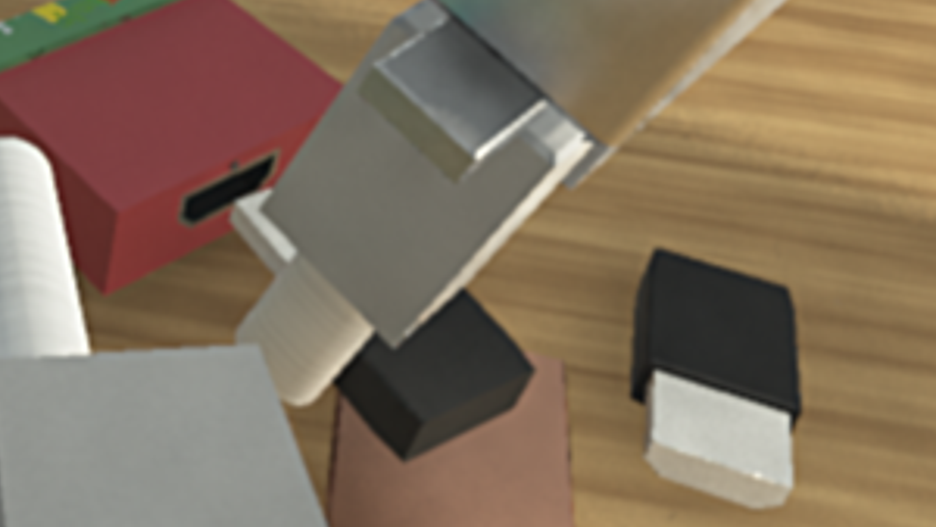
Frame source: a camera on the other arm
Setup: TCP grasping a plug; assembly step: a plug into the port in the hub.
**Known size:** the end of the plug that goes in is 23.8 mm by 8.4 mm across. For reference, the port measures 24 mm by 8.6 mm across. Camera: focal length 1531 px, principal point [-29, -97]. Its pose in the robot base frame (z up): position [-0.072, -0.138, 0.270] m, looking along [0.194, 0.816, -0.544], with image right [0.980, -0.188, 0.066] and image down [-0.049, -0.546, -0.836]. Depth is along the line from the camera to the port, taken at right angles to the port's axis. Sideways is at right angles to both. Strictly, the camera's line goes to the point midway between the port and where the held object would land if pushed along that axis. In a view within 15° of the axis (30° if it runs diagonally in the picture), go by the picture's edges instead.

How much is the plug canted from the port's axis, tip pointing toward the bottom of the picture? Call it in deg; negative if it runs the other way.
-8

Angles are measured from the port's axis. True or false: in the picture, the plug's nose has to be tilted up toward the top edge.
False
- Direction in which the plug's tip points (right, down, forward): [-0.49, -0.58, 0.66]

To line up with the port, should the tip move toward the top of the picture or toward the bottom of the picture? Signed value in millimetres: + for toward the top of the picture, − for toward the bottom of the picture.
-5.5

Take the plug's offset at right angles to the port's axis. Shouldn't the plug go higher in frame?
No
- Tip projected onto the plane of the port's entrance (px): [234, 159]

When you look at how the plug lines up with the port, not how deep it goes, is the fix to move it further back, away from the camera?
Yes
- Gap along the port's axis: 12.2 mm

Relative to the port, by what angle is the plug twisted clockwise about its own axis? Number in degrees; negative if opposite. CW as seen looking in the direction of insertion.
+2
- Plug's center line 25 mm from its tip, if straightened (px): [379, 283]

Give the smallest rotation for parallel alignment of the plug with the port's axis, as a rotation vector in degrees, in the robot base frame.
[-5, -2, 6]

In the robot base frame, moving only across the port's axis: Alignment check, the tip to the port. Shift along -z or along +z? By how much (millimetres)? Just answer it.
8.4 mm -z
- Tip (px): [279, 198]

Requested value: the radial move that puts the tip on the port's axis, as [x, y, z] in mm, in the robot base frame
[0.1, 0.0, -8.4]
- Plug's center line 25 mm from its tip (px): [366, 297]
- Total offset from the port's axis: 8.4 mm
